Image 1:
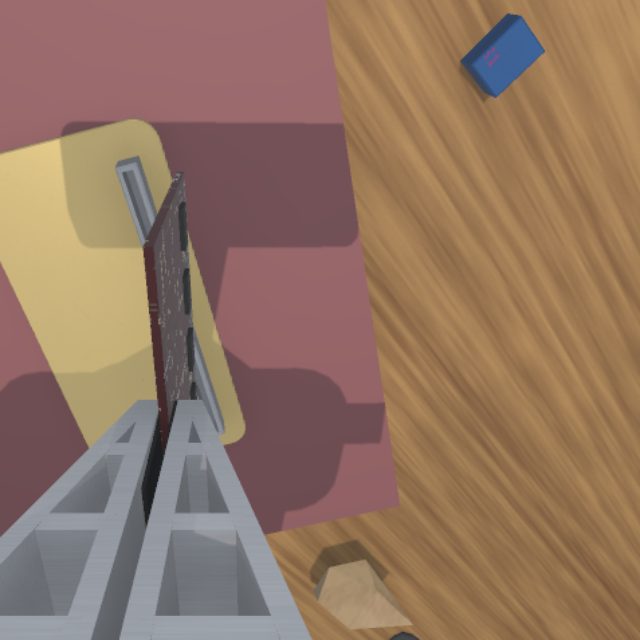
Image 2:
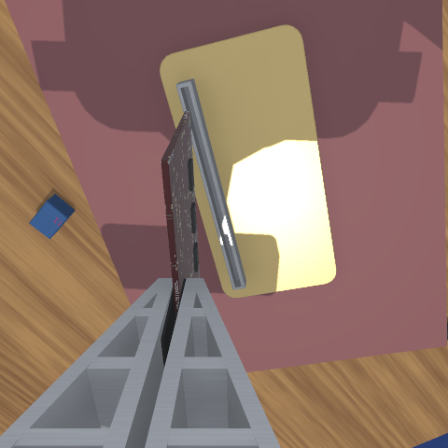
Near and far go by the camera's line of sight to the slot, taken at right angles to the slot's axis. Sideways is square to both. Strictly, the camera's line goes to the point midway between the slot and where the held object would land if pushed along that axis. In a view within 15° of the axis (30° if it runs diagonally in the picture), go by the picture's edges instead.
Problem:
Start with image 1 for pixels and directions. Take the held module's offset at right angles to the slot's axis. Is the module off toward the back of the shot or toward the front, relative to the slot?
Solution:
Toward the front
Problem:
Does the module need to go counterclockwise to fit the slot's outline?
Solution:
Yes
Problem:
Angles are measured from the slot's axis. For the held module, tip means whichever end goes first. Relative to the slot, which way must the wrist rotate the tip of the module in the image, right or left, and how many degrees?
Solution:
Left, 4 degrees
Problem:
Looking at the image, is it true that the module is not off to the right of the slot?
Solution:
No
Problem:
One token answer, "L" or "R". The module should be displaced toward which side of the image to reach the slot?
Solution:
L
